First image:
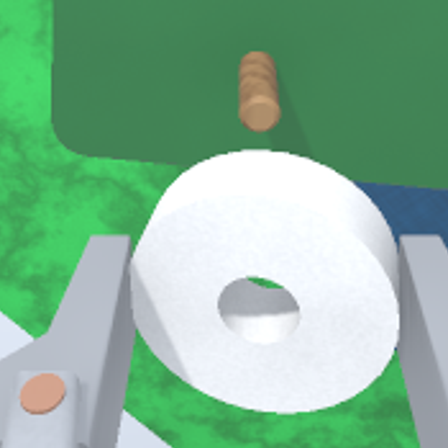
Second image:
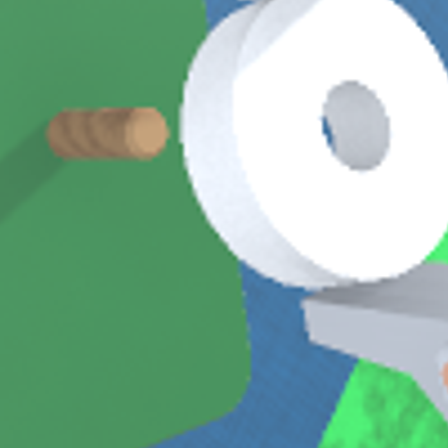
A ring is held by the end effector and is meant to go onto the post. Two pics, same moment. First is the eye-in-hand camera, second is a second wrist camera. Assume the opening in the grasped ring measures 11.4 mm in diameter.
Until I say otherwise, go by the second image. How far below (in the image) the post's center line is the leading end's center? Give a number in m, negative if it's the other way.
+0.002
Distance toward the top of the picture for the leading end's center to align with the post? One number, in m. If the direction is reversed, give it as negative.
+0.002
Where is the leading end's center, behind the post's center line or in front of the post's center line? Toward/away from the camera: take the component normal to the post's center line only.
In front
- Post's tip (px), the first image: (259, 116)
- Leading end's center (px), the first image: (270, 258)
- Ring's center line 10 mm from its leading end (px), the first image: (259, 306)
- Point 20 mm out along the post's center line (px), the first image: (262, 174)
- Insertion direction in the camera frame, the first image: [0.00, -0.38, 0.93]
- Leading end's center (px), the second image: (301, 142)
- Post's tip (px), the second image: (150, 132)
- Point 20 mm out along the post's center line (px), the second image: (236, 130)
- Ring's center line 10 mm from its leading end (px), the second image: (352, 127)
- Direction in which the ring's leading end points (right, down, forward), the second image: [-0.62, 0.19, 0.76]
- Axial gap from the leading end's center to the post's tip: 0.037 m
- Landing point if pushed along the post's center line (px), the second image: (132, 144)
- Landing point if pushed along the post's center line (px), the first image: (263, 133)
